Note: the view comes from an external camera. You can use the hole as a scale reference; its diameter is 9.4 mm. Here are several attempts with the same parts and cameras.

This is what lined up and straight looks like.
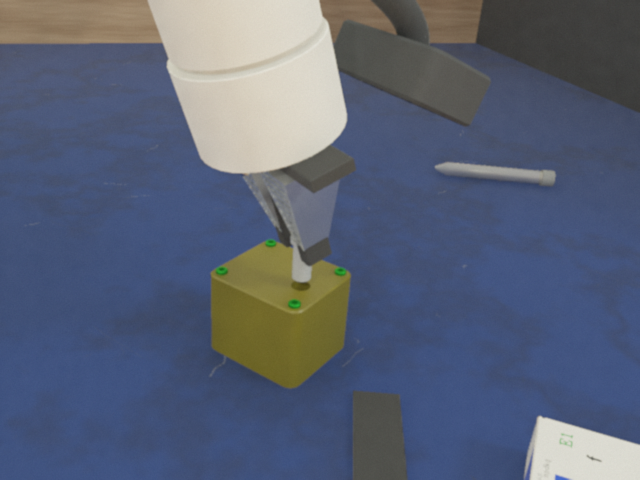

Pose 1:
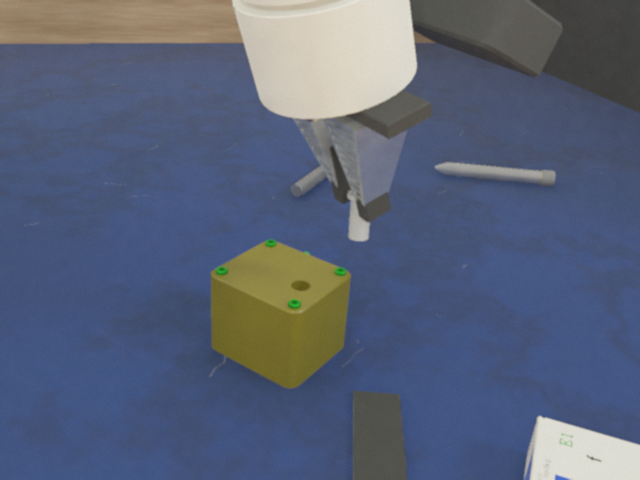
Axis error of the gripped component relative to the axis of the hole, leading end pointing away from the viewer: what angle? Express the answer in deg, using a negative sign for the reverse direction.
-5

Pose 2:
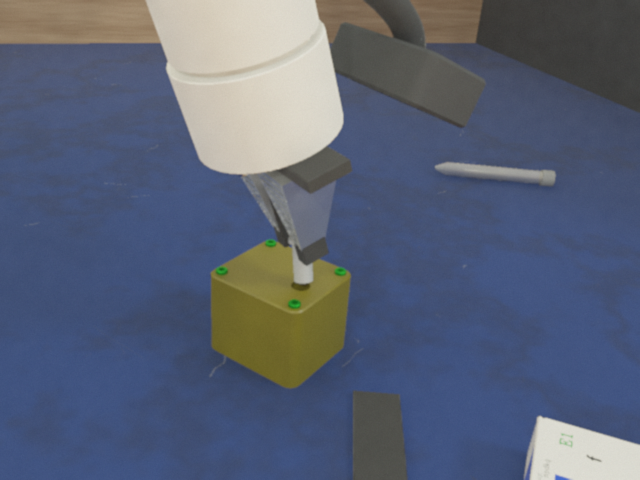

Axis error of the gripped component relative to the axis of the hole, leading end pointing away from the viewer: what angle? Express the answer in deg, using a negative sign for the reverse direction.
-12

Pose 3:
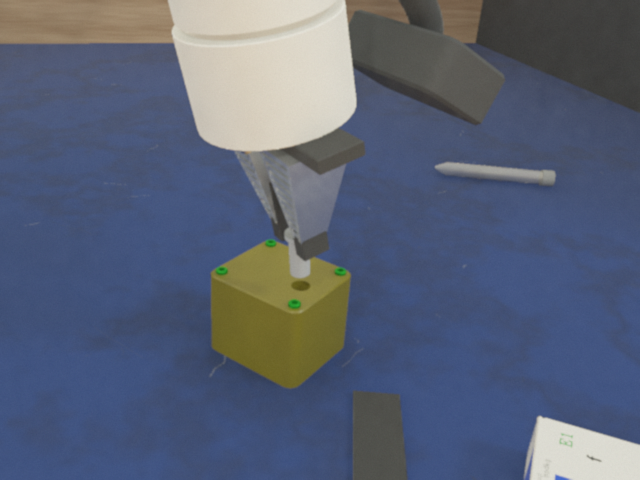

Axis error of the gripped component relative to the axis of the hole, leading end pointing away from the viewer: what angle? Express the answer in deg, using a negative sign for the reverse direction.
5

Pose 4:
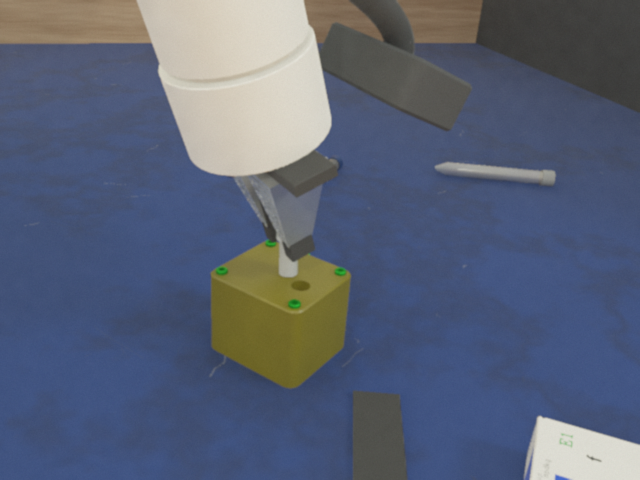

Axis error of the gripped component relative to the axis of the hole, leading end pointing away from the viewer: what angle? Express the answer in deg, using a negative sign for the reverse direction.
-2

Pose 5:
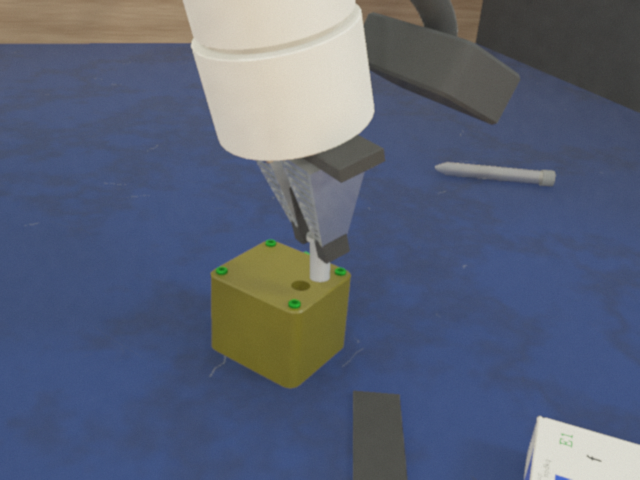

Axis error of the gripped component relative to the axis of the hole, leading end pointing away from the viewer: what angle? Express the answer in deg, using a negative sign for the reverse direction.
-5

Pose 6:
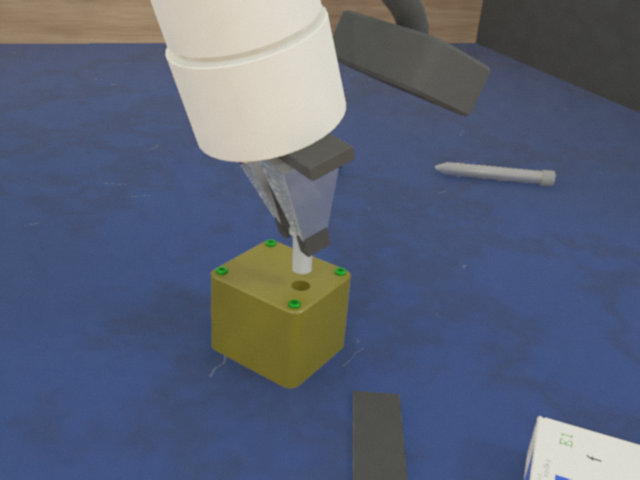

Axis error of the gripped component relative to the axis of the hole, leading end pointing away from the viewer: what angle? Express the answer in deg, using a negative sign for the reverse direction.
-4
